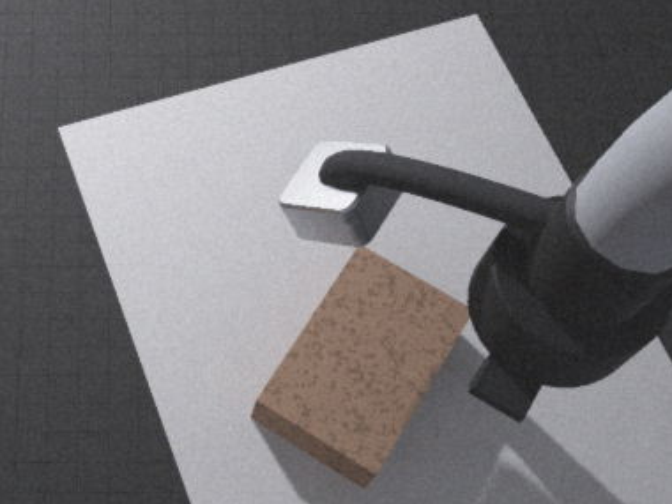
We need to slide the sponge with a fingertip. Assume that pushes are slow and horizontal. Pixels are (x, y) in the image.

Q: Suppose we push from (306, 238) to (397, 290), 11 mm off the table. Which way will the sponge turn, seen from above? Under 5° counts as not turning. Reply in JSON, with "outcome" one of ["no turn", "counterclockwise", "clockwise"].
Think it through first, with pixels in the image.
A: In the image, it goes mostly right.
The center of mass is at (361, 364).
The push's line passes above the center of mass.
Pushing right, above the center of mass, turns it clockwise.
Answer: {"outcome": "clockwise"}
